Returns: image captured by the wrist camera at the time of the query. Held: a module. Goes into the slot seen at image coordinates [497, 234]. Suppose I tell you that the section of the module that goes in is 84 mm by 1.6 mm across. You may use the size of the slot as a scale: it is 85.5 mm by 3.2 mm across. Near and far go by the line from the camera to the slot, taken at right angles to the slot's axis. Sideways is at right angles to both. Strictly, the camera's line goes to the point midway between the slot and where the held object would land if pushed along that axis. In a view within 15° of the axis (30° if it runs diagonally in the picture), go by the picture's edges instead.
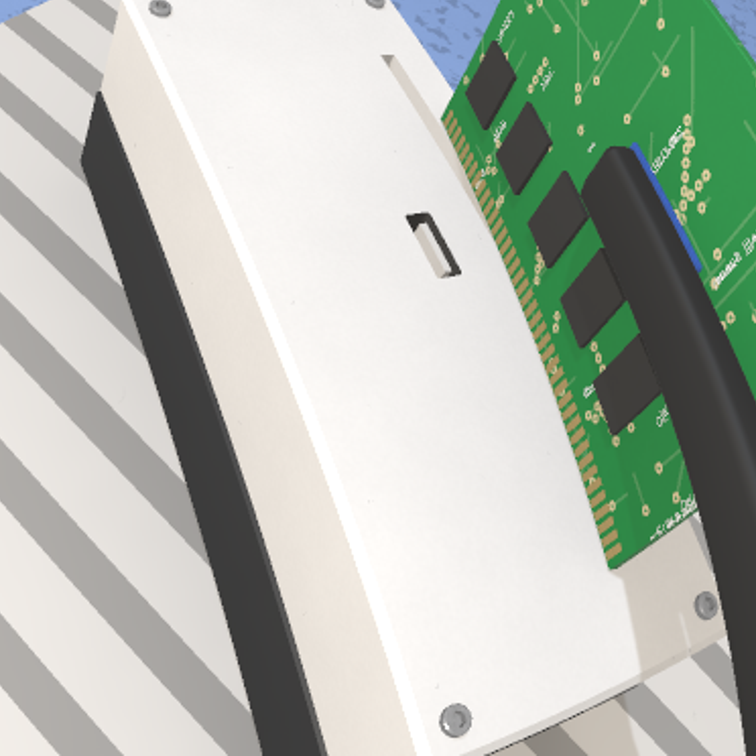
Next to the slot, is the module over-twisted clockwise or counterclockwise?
clockwise

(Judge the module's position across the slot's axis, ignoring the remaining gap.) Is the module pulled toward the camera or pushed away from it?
pulled

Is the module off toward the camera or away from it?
toward

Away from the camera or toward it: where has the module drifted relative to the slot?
Toward it

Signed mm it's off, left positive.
-12 mm

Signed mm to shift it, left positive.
12 mm

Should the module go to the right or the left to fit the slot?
It should go to the left.
